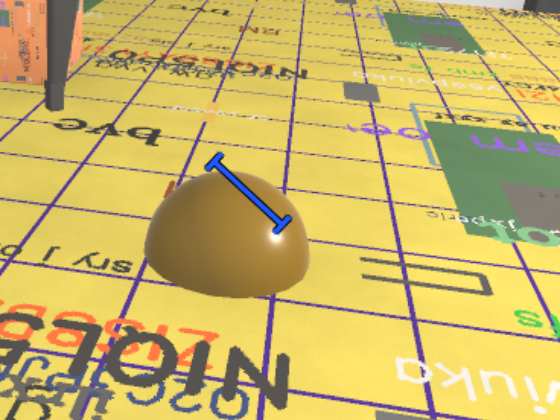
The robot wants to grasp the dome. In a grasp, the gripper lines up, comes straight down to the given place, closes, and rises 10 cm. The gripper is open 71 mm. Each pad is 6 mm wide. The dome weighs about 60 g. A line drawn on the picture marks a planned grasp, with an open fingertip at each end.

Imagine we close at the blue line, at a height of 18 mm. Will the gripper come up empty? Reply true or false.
true
